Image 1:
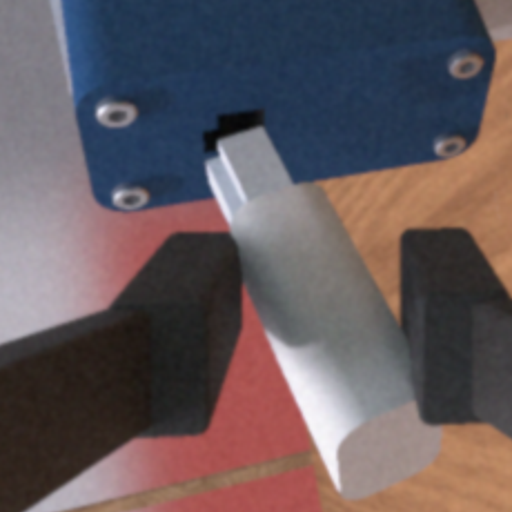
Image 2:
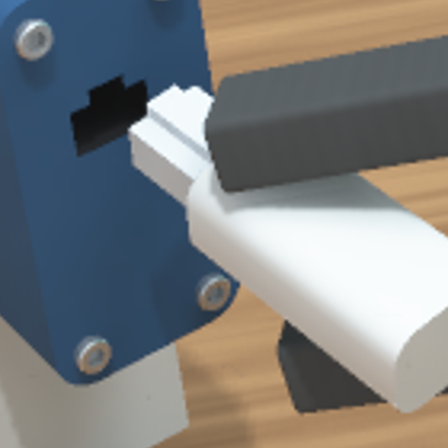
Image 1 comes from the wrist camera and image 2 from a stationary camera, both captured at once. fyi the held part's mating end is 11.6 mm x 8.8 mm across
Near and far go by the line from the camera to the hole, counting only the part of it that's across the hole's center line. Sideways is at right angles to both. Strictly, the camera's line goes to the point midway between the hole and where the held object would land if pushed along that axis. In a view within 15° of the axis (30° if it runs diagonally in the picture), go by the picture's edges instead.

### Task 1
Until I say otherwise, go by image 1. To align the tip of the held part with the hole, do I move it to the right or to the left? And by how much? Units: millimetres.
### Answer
right, 0.4 mm
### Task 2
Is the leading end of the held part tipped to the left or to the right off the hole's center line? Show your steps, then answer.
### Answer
Leading end at [244, 159]
50 mm back along its center line: [384, 436]
If it were straight, that would be at [318, 479]
The difference has a component of 72.5 px to the right
At about 8.42 px/mm, that's 72.5 / 8.42 = 8.6 mm
Its tail end leans asin(8.6 / 50) = 10° that way, so its leading end points to the left
Final answer: left
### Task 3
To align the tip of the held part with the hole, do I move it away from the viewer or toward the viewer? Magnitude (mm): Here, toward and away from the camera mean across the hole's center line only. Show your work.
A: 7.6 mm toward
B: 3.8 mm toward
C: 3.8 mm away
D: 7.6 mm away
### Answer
Image 1: leading end at [244, 159], hole at [241, 136]
Image 2: leading end at [163, 124], hole at [111, 118]
Let g be the gap along the axis, d the offset away from image 1's camera, and s the offset to the right in image 1
s ≈ -0.4 mm
In image 1 it looks 3.4 mm out along the axis: 0.79 g + 0.62 d = 3.4
In image 2 it looks -3.6 mm across the axis (down is positive): 0.89 d + 0.46 s = -3.6
Solving: g = 7.3 mm, d = -3.8 mm
Final answer: C
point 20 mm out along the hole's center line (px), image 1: [266, 243]
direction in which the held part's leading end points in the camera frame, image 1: [-0.48, -0.66, 0.58]
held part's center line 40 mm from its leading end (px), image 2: [378, 288]
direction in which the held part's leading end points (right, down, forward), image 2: [-0.60, -0.39, 0.70]
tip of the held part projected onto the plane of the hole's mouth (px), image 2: [133, 101]
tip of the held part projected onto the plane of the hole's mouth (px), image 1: [235, 122]
